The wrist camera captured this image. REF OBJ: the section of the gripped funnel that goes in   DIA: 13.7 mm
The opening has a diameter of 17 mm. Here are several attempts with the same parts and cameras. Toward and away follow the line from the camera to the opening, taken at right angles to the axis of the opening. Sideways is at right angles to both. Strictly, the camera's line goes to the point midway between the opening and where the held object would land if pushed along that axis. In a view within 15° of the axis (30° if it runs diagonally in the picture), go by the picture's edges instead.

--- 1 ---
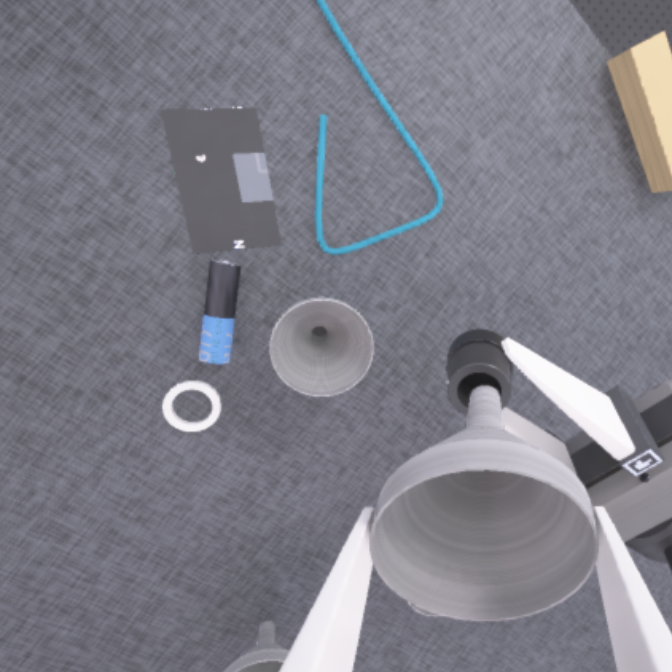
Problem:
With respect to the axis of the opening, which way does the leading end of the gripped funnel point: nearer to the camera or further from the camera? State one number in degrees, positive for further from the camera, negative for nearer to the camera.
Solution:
-3

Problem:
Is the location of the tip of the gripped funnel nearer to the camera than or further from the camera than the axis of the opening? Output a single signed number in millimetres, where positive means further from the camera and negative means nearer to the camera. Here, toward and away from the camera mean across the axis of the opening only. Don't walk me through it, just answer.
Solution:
0.3

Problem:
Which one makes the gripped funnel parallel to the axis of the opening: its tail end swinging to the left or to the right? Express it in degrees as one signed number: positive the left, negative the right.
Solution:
0

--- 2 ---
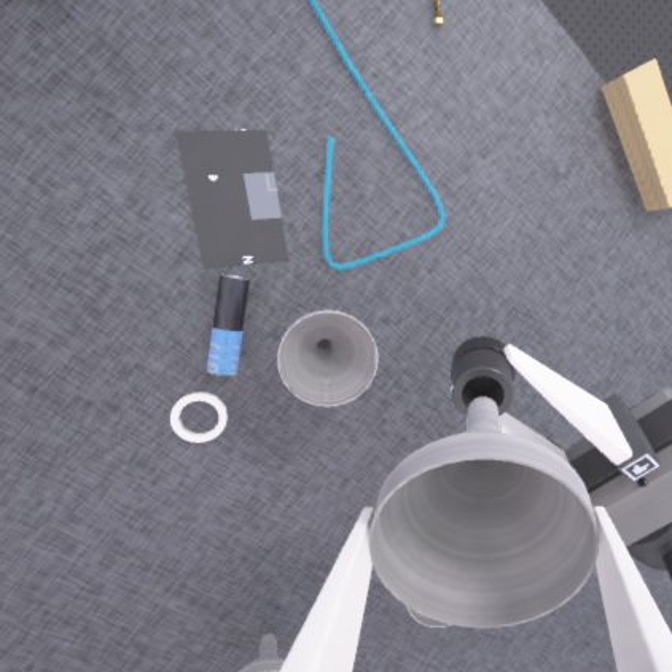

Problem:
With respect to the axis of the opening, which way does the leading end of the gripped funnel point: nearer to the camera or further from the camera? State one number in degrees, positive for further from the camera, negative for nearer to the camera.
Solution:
0

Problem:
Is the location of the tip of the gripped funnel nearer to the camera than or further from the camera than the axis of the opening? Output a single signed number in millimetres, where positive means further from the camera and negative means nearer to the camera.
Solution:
0.0

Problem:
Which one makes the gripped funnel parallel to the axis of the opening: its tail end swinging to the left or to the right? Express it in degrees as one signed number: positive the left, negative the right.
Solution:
0

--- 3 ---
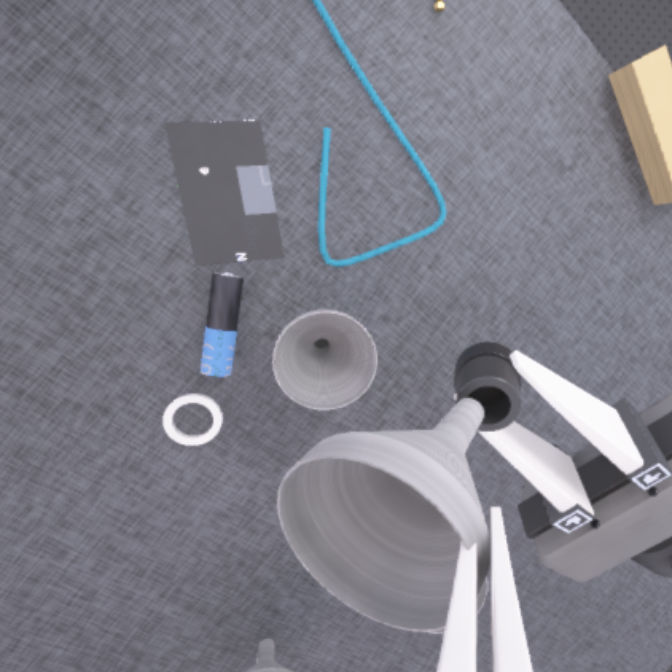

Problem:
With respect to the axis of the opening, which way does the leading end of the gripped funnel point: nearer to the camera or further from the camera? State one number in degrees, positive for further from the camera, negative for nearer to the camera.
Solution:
-1

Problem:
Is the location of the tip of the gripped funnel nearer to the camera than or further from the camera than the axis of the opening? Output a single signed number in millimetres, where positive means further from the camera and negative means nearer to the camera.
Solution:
0.5

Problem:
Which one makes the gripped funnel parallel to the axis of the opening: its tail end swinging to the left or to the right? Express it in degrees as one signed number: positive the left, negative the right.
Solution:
-21

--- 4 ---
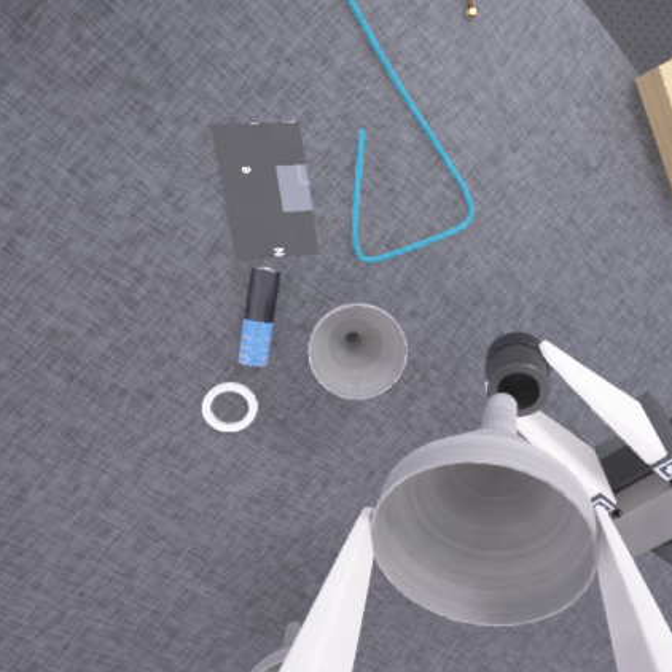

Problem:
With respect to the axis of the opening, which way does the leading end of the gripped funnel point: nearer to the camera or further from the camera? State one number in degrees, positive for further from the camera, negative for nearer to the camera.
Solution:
-1

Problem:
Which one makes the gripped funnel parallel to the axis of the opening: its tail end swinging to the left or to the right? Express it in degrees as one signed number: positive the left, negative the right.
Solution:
-4

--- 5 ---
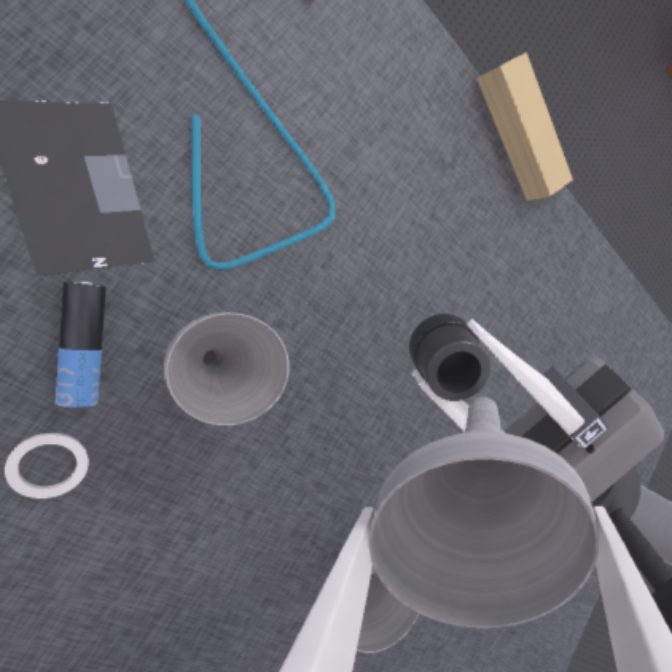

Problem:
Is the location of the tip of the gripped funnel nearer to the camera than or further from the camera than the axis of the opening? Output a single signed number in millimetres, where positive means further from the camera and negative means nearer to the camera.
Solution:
16.4

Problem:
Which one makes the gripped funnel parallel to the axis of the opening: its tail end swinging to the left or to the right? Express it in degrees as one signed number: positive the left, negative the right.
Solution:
-16

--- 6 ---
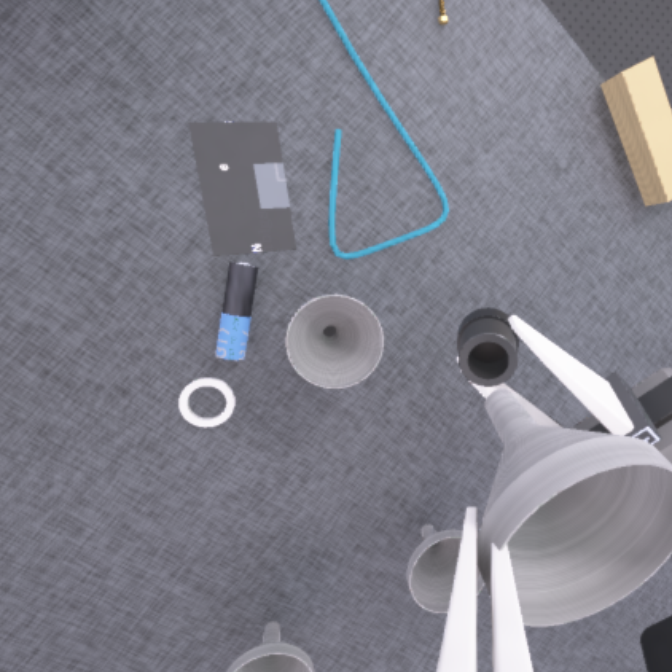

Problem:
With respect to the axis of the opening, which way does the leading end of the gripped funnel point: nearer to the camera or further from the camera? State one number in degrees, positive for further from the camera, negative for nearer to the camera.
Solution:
-9

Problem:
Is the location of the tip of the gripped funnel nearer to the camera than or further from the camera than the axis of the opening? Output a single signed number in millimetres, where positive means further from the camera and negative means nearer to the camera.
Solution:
4.1

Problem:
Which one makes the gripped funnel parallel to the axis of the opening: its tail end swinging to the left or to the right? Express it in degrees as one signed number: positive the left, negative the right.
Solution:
19

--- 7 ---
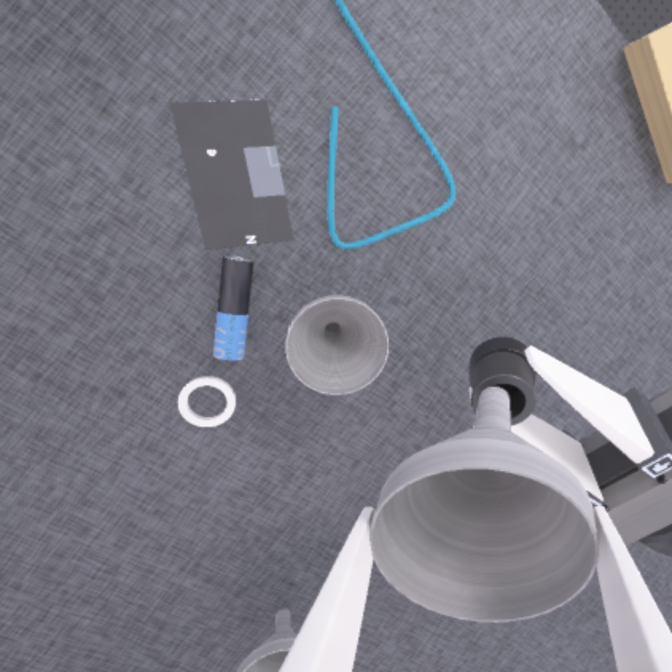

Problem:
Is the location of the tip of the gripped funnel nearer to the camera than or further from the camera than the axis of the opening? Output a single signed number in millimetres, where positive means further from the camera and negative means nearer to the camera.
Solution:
-3.0

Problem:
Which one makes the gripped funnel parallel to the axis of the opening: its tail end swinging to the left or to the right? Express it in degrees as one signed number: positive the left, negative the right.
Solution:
-3

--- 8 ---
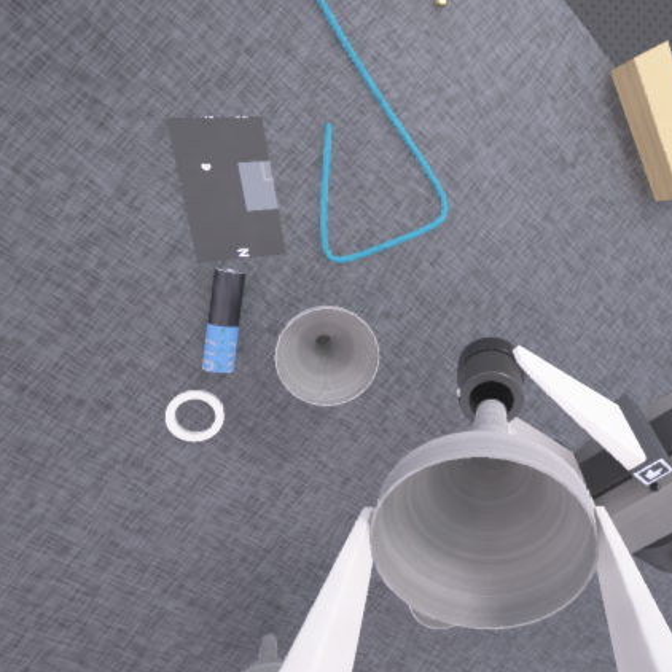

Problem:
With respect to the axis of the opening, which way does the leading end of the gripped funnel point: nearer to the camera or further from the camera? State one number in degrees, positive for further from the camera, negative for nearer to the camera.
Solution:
2

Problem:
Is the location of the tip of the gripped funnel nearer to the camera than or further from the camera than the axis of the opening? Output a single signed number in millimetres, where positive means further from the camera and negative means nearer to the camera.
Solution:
4.9

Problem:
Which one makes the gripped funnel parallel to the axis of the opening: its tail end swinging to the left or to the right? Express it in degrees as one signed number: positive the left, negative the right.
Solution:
-3
